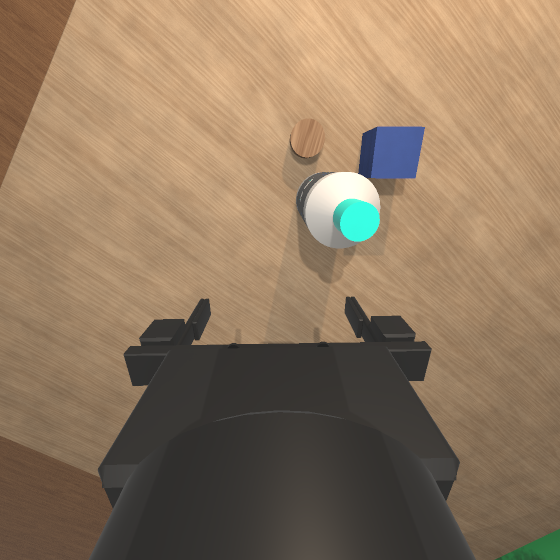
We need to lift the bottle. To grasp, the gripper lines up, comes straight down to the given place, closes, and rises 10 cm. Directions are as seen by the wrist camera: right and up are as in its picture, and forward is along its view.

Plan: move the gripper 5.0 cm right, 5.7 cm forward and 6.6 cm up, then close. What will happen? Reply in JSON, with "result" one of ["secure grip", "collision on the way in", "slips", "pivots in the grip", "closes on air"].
{"result": "secure grip"}

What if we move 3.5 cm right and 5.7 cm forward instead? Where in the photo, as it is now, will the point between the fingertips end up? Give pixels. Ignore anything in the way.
[322, 298]

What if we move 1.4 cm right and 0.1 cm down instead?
[302, 307]

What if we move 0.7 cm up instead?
[277, 293]

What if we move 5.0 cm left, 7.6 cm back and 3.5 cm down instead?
[102, 451]
